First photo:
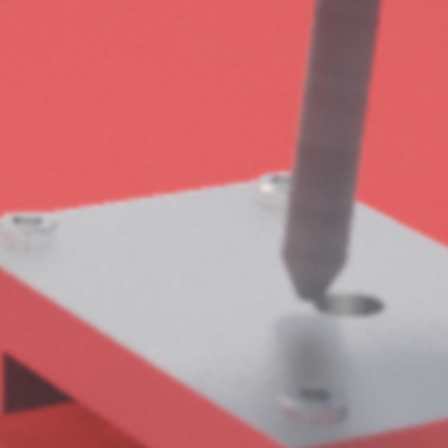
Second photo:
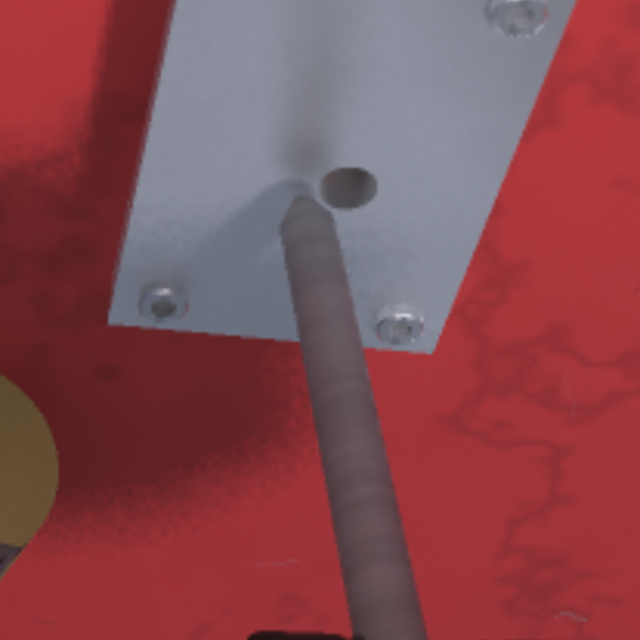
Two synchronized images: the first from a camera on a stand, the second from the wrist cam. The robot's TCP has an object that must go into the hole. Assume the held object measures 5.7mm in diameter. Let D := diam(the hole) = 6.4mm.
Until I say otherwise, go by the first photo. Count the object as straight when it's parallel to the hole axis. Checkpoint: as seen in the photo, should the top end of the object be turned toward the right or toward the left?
left

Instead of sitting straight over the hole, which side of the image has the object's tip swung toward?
Left

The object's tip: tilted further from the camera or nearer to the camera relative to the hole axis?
nearer

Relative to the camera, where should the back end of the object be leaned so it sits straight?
Toward the camera

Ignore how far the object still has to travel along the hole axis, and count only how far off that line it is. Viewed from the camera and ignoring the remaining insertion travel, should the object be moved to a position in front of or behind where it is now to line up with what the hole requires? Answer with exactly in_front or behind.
behind

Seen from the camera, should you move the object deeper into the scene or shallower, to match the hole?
Deeper
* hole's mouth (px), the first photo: (348, 305)
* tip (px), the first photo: (308, 299)
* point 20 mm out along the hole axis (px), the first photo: (359, 80)
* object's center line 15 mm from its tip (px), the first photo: (331, 126)
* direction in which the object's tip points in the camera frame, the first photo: [-0.14, 0.97, 0.20]
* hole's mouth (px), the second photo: (347, 188)
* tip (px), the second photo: (302, 200)
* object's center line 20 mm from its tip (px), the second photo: (333, 357)
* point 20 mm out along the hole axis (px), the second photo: (356, 344)
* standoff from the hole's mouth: 1.6 mm
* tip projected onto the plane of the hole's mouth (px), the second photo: (301, 189)
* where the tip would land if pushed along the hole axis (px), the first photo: (307, 317)
